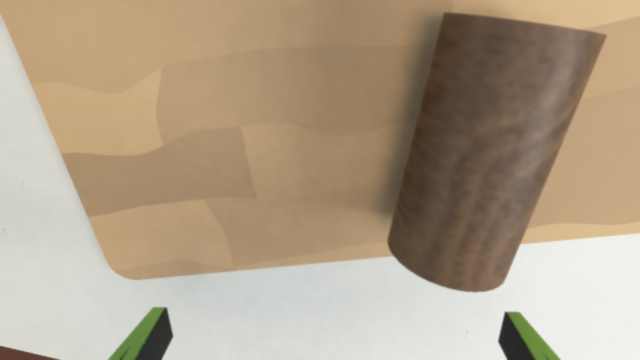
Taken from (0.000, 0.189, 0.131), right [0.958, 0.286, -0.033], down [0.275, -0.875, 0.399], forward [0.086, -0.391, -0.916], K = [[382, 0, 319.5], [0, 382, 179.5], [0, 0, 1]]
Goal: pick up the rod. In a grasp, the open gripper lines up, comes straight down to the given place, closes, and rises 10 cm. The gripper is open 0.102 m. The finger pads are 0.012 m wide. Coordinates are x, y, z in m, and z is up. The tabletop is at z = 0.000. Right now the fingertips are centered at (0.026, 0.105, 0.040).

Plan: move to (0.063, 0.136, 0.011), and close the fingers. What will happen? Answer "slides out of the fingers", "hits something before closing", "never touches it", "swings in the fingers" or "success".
success
